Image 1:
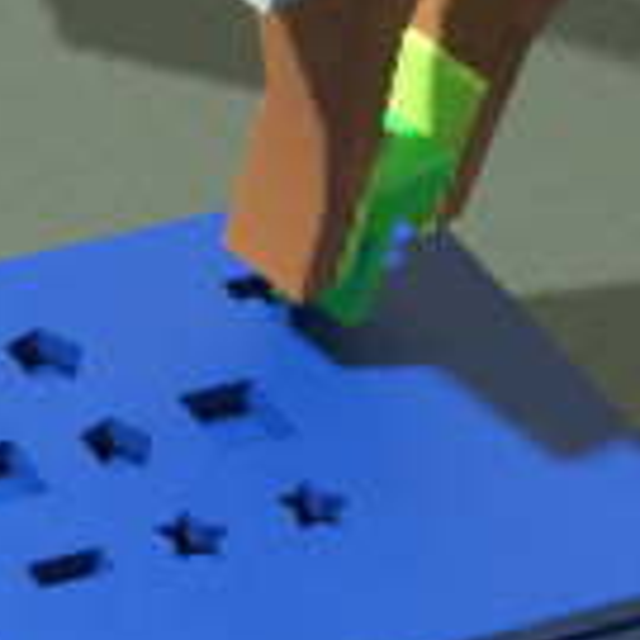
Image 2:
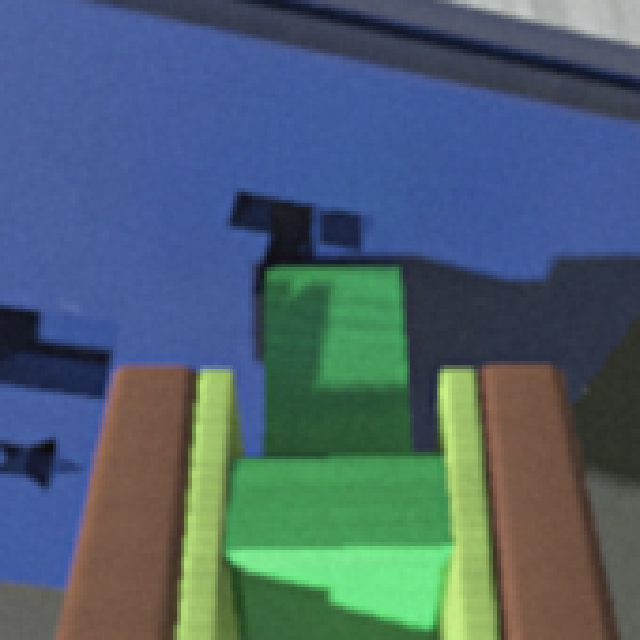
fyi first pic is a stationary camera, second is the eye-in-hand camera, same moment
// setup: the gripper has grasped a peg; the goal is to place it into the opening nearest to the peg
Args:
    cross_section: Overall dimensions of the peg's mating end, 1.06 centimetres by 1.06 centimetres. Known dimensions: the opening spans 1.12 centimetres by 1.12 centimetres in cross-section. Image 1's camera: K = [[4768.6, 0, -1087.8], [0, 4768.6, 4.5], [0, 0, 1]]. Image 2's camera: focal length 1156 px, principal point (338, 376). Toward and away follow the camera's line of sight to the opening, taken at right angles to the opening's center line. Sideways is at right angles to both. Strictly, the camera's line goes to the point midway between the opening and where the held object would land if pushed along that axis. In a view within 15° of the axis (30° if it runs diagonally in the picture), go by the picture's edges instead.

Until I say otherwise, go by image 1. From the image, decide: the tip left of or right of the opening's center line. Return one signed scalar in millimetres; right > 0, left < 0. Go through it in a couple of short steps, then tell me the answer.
Tip at (328, 300), opening at (278, 300)
Gap along the axis ≈ 2.1 mm
Pushed straight in, it lands at (324, 312)
Its miss has a component of 47.7 px right
Scale that way ≈ 7.77 px/mm
Offset = 47.7 / 7.77 = 6.1 mm
Answer: 6.1
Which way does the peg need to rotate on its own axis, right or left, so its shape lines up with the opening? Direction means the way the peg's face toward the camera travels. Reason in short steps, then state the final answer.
Across its tip, its midline runs from (297, 278) to (358, 322)
Matched to the opening, that would run from (306, 275) to (350, 325)
So it's rolled about 16° right
Answer: Left
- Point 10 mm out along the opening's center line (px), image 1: (294, 244)
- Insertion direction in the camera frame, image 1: [-0.04, 0.79, 0.61]
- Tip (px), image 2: (333, 313)
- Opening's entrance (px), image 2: (290, 252)
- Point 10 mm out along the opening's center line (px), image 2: (289, 346)
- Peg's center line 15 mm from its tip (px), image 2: (336, 461)
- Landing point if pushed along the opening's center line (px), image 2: (332, 294)
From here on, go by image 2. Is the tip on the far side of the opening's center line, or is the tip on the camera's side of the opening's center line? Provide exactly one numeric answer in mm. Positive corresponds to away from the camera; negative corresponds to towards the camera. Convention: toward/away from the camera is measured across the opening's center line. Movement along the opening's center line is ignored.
5.0
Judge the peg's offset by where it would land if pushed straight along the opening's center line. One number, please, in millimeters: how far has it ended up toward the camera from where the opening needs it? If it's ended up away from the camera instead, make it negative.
-5.0 mm
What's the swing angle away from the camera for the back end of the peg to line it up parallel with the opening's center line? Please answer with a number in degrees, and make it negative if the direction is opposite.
0
